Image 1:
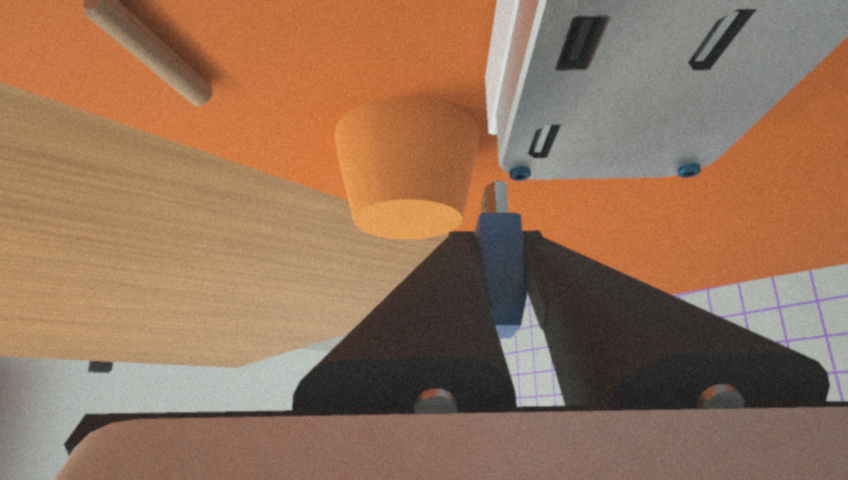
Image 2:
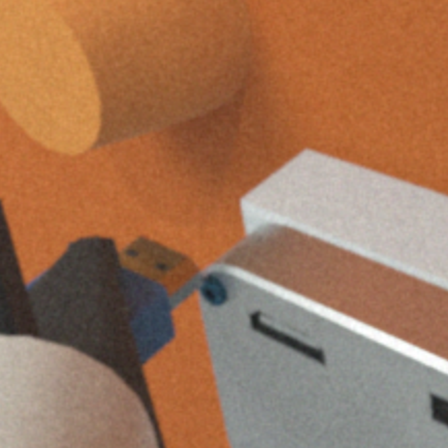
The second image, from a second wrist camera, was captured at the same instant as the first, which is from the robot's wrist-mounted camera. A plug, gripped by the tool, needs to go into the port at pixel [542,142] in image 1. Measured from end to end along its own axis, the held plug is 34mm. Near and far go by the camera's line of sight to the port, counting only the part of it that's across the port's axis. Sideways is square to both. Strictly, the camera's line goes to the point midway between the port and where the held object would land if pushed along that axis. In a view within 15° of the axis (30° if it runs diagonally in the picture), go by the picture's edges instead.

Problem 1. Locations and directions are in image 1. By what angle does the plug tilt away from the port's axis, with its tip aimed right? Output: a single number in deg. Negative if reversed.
0.1

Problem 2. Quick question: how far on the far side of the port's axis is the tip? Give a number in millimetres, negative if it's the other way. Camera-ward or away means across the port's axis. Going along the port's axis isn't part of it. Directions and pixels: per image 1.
17.2

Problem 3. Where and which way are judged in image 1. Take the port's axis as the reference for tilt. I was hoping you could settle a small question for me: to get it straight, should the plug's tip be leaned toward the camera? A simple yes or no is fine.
Yes

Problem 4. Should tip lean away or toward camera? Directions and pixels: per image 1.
toward

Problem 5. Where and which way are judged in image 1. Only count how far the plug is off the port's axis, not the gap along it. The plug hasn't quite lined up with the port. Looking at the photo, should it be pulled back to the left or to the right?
It should be pulled back to the right.

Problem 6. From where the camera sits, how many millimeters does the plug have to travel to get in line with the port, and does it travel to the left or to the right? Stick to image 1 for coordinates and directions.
12.1 mm, to the right
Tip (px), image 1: (492, 194)
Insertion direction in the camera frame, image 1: [-0.02, -0.95, 0.32]
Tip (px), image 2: (167, 256)
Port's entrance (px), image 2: (285, 335)
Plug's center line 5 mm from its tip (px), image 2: (145, 274)
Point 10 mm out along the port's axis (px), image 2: (240, 375)
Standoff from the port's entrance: 3.2 mm
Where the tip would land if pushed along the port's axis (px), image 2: (182, 245)
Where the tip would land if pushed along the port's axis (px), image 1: (491, 182)
